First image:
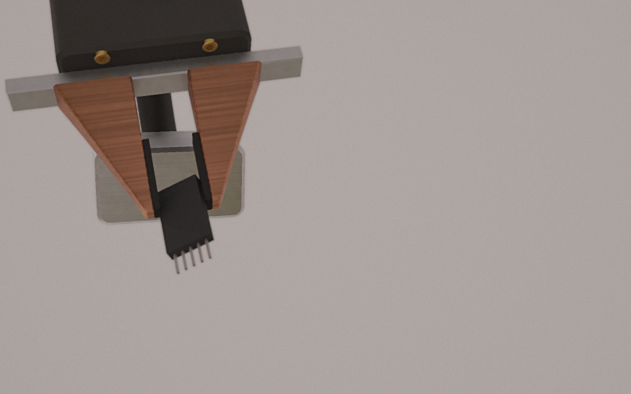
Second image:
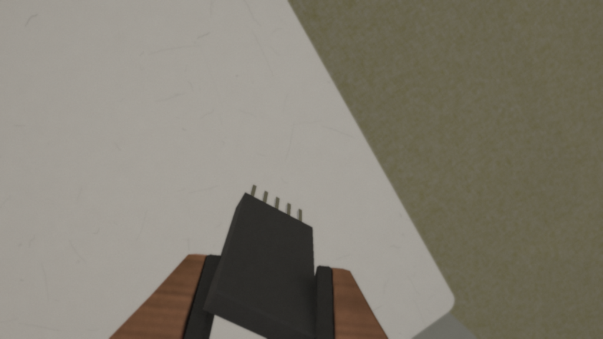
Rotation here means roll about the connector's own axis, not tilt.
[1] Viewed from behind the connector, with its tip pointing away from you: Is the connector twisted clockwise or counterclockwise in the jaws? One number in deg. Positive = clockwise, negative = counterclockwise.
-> 24.1
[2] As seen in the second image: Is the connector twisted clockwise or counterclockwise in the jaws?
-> clockwise
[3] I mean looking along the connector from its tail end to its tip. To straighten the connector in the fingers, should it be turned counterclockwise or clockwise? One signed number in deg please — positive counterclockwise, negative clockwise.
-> 24.1
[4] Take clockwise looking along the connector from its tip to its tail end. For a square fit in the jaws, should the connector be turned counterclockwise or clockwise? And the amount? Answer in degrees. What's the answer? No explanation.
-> 24.1° clockwise
